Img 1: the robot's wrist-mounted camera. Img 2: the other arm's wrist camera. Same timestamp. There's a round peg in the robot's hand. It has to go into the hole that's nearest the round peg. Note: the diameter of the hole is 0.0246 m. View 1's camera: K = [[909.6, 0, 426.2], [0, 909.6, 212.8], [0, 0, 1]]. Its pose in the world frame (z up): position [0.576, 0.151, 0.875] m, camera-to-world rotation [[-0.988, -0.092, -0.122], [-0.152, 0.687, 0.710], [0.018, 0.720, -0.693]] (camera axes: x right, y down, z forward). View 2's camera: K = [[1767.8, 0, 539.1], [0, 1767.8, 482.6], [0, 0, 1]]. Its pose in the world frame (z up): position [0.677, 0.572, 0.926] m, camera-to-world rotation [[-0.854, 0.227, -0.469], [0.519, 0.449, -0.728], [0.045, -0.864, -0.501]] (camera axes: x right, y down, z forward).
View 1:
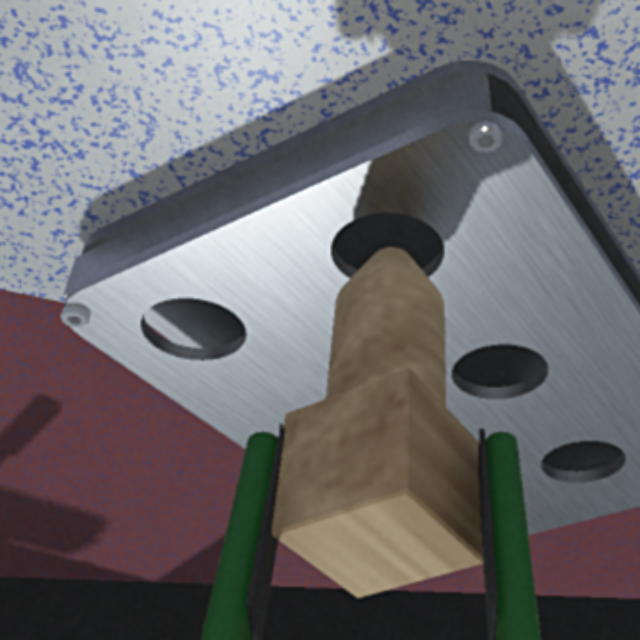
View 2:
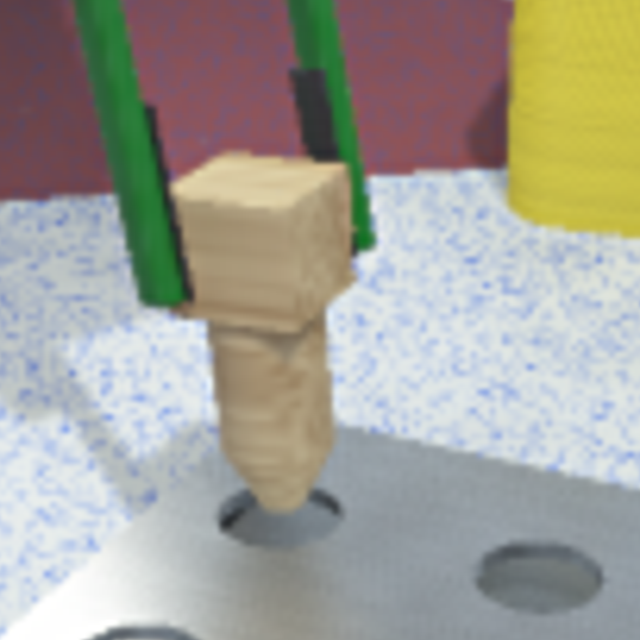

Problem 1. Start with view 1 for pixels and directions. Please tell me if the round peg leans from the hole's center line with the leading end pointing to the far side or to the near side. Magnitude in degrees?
far side, 4°
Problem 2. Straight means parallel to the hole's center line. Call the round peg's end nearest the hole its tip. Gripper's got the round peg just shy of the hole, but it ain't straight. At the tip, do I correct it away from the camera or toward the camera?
Toward
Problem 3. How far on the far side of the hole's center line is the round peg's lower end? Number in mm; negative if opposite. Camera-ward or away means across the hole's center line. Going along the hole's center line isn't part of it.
0
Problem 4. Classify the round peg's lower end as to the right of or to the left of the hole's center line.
right
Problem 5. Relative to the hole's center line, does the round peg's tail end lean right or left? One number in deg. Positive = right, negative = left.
-1
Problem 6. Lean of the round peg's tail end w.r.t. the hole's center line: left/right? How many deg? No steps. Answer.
left, 1°
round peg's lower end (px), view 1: (391, 261)
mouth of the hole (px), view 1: (387, 252)
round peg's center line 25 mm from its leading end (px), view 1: (388, 352)
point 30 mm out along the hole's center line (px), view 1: (385, 369)
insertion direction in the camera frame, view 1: [-0.02, -0.72, 0.69]
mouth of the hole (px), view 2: (280, 514)
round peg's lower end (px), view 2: (283, 502)
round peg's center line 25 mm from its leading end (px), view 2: (272, 385)
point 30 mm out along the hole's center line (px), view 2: (275, 377)
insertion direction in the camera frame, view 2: [-0.05, 0.86, 0.50]
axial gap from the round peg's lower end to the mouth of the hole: 3 mm
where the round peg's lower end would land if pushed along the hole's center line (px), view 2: (284, 513)
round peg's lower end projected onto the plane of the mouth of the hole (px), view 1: (391, 252)
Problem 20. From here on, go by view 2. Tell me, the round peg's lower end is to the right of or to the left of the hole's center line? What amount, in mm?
right, 1 mm
